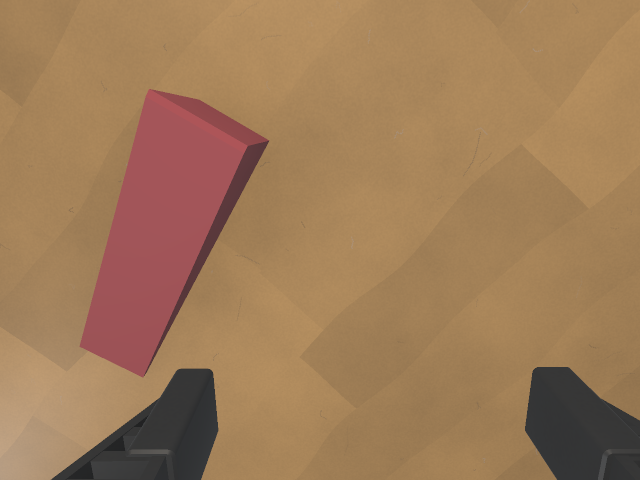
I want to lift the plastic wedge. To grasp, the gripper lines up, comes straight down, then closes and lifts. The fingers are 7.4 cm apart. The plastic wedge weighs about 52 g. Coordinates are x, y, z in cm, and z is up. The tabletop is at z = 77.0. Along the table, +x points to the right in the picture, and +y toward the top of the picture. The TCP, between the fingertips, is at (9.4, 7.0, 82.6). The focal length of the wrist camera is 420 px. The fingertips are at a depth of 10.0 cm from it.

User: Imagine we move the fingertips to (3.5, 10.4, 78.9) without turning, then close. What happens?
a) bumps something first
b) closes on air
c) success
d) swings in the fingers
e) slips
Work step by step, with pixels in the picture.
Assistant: Open fingertips: (48, 226) and (290, 223)
Their height above the table: 1.9 cm
Way in: clear.
The fingers overlap it by 1.4 cm from their tips.
Width at the pads: 3.9 cm
Once gripped, the pads press on it about 5° from head-on.
Weight: about 52 g
Center of mass: (174, 222), 0.2 cm horizontally from the middle of where it's gripped
The pads can hold that.
Answer: c

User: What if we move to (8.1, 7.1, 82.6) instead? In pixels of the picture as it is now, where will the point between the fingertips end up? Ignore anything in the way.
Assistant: (314, 395)

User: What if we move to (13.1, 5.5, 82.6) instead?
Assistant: (518, 452)

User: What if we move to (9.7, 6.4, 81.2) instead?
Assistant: (377, 385)

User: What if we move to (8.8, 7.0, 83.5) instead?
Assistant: (350, 424)

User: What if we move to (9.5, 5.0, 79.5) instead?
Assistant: (363, 392)

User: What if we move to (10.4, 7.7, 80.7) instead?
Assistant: (401, 335)
